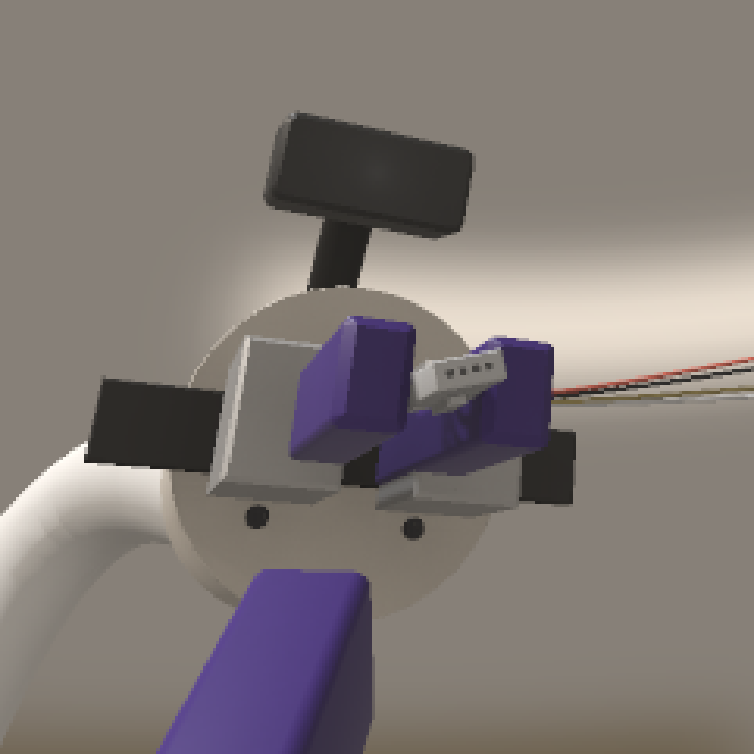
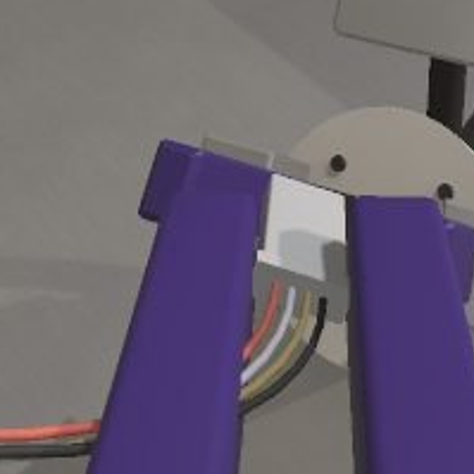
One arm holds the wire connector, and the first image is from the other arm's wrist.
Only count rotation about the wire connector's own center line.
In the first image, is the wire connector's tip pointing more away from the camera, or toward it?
Toward
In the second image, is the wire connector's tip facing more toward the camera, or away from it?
Away
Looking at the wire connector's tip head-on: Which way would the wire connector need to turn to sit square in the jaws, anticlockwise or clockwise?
Clockwise
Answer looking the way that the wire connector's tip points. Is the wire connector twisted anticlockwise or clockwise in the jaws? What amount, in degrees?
Clockwise, 18°
